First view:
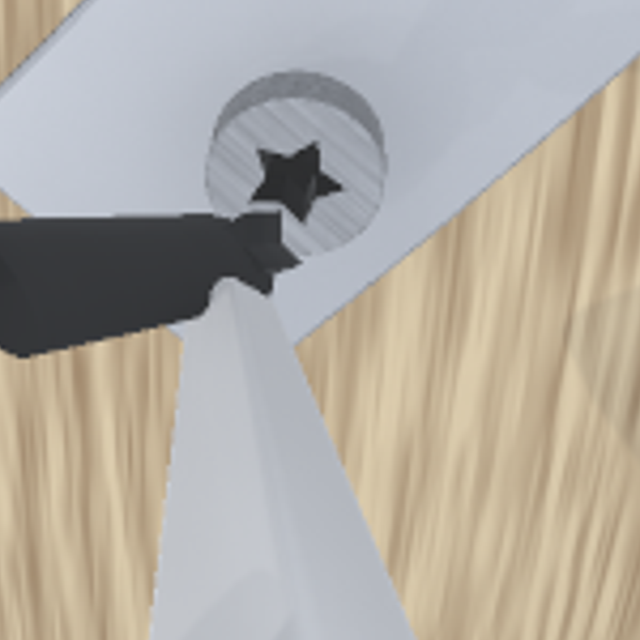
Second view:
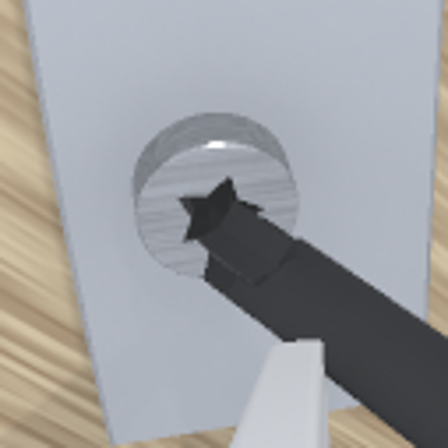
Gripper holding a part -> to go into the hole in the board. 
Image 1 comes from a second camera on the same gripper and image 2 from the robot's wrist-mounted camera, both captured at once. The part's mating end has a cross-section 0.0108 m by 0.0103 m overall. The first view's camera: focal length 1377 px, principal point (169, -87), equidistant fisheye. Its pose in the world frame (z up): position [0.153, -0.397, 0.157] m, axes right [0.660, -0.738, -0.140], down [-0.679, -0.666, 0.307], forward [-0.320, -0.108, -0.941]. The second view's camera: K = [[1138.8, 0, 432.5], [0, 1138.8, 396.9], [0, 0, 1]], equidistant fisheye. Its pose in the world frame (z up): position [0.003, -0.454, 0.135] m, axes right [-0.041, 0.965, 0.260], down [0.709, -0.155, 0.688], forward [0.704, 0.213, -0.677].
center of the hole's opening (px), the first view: (294, 181)
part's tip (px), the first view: (259, 253)
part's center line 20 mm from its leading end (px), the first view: (178, 264)
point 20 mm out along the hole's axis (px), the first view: (283, 271)
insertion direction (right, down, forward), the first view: [0.14, -0.31, 0.94]
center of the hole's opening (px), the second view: (218, 215)
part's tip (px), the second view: (227, 239)
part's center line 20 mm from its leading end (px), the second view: (344, 325)
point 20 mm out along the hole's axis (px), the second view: (238, 311)
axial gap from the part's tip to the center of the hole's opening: 12 mm
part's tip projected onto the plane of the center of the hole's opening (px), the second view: (216, 186)
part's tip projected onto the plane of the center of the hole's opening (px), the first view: (267, 202)
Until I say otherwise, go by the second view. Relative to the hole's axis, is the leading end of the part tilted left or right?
left
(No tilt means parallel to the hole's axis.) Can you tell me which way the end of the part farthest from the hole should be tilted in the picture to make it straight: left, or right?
Left
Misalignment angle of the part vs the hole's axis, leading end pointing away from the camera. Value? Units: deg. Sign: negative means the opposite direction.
-9
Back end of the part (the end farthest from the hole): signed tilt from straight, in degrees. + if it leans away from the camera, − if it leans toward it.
9°
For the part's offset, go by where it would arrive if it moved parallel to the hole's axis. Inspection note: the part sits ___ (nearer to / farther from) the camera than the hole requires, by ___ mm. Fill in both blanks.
Nearer to, 4 mm
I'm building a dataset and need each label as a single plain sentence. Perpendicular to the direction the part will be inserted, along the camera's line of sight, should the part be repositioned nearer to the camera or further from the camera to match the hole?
It should be repositioned further from the camera.
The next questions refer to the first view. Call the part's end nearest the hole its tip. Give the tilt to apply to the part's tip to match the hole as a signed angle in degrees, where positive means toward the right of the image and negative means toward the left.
-23°
